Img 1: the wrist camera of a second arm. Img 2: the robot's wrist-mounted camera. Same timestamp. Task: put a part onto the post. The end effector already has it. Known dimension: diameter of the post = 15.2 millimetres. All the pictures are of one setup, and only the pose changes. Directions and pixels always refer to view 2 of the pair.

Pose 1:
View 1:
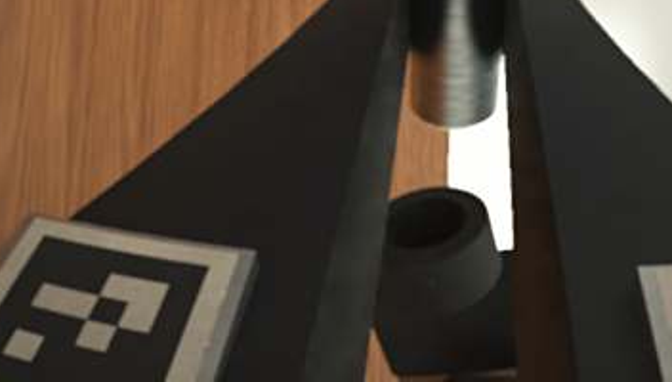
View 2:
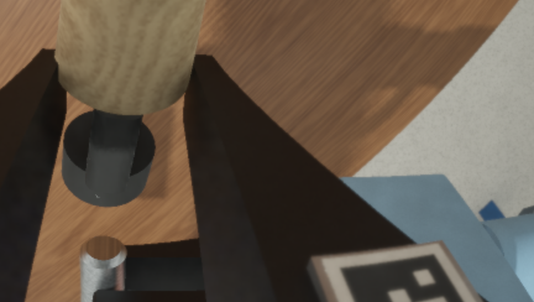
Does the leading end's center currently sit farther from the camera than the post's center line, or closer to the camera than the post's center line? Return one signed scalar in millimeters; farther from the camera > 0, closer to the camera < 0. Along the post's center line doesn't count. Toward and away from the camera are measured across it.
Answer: 4.6

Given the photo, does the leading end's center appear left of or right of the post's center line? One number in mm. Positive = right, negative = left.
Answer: 0.0
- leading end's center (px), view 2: (104, 172)
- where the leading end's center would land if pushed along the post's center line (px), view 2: (103, 237)

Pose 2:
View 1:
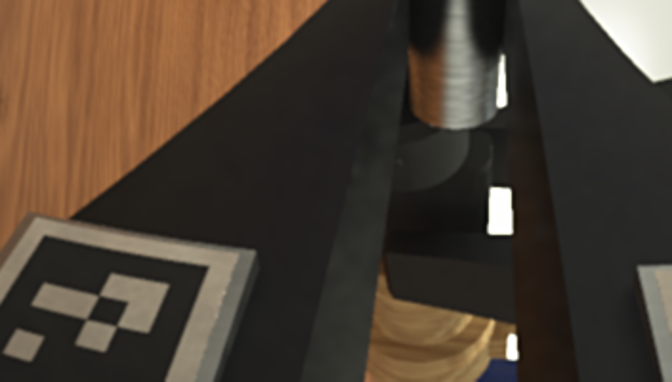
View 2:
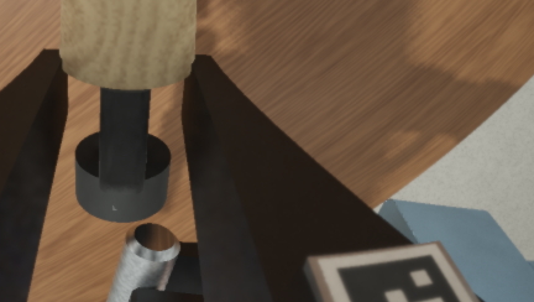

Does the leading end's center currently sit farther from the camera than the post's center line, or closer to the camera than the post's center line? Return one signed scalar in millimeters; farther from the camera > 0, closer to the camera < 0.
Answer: 9.1

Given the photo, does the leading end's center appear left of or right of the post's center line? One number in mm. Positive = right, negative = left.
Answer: -12.0
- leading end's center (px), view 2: (121, 193)
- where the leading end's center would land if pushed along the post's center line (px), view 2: (118, 205)

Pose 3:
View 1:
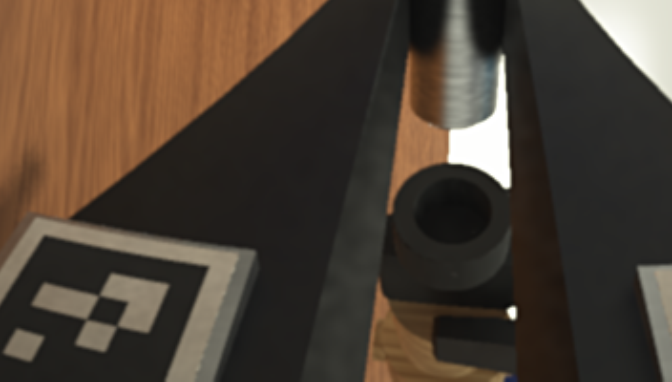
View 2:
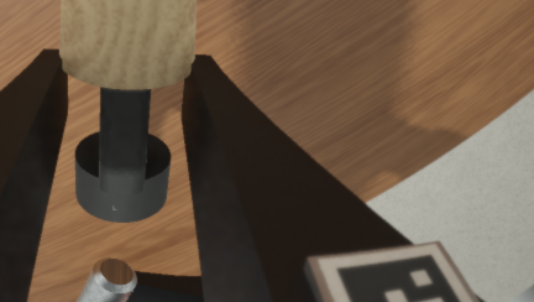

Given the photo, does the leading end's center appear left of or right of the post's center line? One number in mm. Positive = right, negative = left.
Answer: -9.1
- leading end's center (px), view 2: (121, 193)
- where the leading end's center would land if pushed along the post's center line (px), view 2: (88, 264)

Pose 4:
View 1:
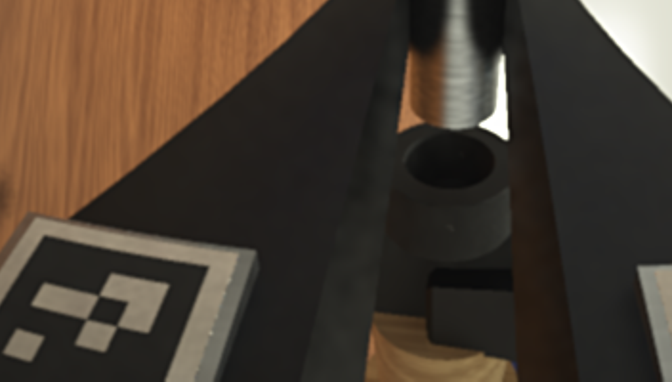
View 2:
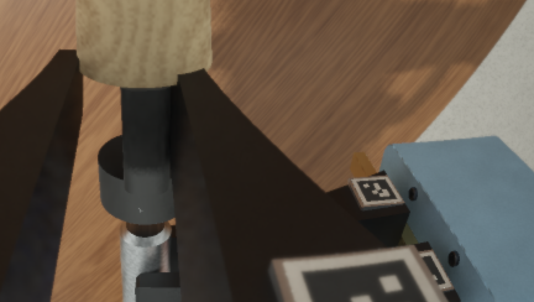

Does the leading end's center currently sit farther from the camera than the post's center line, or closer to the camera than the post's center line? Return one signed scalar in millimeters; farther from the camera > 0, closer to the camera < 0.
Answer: 0.3

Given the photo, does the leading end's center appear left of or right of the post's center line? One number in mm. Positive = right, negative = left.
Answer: 0.3
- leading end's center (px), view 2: (146, 195)
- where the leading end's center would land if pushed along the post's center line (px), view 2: (146, 223)
